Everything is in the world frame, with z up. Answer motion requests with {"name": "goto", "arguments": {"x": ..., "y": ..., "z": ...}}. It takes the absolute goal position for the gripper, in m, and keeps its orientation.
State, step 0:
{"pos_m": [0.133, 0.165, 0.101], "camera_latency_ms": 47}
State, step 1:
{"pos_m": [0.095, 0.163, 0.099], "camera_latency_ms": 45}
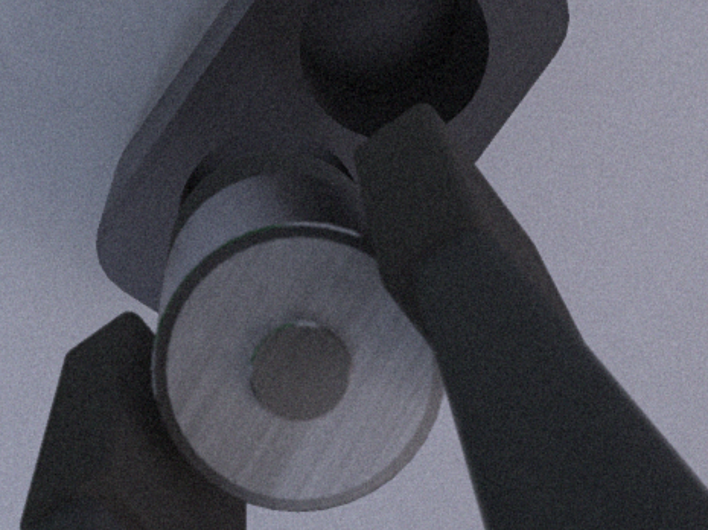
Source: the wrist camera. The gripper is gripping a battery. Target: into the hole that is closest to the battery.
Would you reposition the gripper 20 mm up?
{"name": "goto", "arguments": {"x": 0.095, "y": 0.163, "z": 0.119}}
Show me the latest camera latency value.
45 ms
